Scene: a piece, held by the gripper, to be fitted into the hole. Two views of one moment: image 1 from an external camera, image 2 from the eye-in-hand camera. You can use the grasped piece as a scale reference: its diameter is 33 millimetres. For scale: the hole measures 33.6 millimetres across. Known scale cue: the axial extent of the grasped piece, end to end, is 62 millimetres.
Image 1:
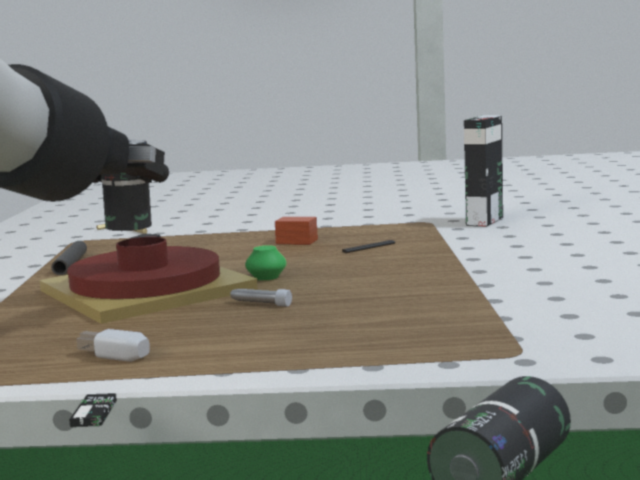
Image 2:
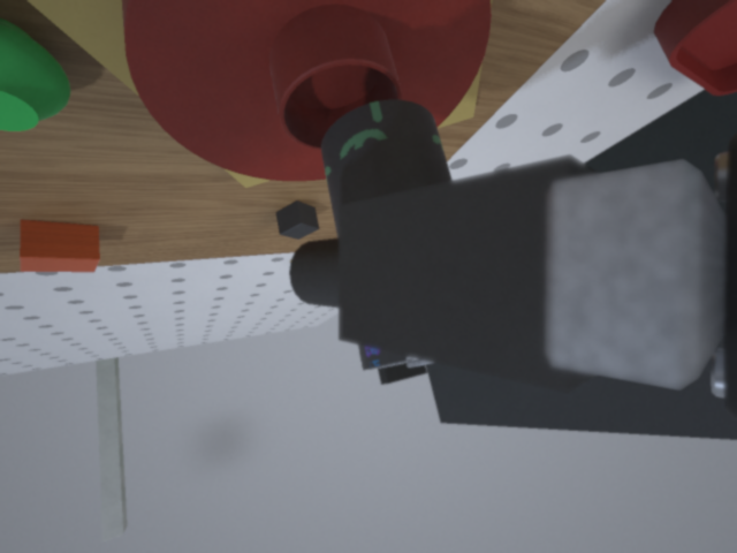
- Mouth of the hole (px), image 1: (141, 241)
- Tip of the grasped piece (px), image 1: (128, 226)
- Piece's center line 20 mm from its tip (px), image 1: (126, 199)
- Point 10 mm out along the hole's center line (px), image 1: (140, 228)
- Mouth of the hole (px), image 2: (342, 112)
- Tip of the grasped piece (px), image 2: (378, 142)
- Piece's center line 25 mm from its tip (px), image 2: (397, 222)
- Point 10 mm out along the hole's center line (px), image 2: (349, 142)
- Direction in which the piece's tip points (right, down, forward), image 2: [-0.20, -0.95, 0.25]
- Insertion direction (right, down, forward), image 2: [-0.22, -0.95, 0.24]
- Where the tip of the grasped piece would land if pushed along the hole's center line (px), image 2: (369, 107)
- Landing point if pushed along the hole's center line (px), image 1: (130, 243)
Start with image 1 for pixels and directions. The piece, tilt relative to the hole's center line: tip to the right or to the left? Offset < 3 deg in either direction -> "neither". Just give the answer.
neither
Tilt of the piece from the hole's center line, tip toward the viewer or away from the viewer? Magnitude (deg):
Away, 1 deg
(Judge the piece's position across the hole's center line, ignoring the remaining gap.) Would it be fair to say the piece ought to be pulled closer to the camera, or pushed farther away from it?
pushed
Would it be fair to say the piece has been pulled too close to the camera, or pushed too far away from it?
pulled
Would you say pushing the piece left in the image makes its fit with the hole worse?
Yes
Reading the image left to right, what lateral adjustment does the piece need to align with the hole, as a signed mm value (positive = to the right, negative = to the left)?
+7.9 mm
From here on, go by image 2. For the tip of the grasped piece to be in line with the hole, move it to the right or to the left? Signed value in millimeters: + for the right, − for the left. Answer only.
-8.0
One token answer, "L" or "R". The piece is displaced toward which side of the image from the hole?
R
